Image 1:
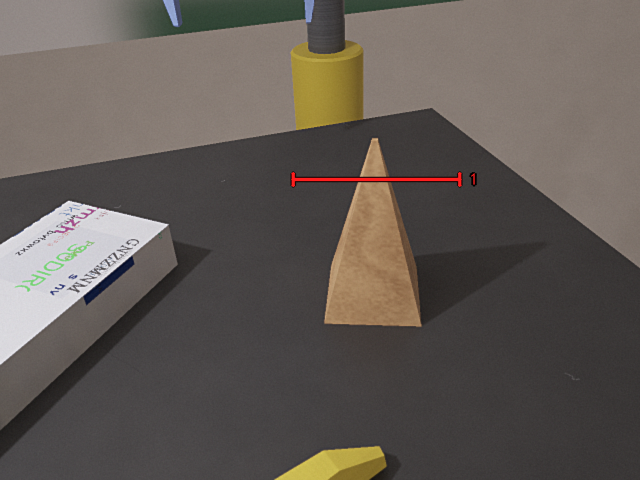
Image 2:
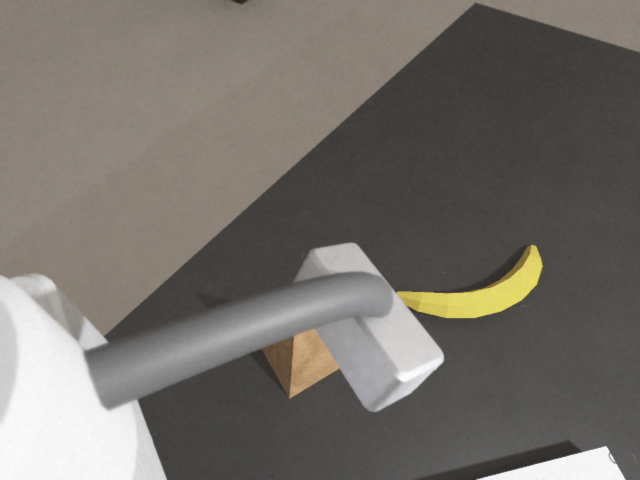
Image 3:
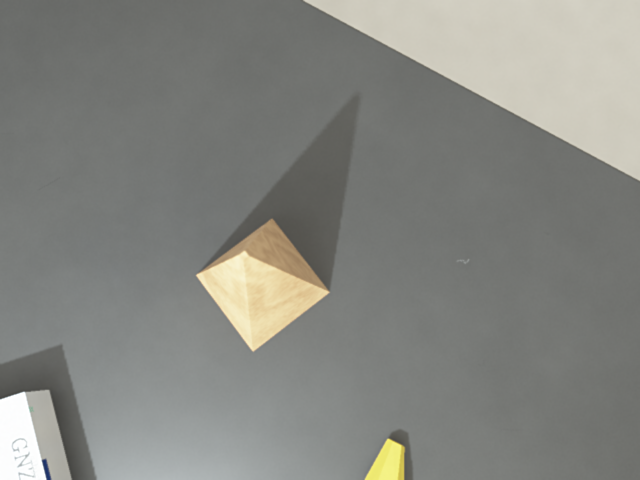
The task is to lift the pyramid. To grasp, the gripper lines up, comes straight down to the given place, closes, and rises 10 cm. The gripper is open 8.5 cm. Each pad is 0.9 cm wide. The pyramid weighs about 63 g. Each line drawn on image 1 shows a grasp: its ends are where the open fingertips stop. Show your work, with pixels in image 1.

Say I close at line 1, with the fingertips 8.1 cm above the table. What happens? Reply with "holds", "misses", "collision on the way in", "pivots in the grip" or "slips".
Open fingertips: [293, 179] and [459, 179]
Way in: clear.
The fingers overlap it by 2.0 cm from their tips.
Width at the pads: 1.2 cm
Once gripped, the pads press on it about 15° from head-on.
Weight: about 63 g
Center of mass: [373, 258], 0.4 cm horizontally from the middle of where it's gripped
The pads can hold that.
Answer: holds
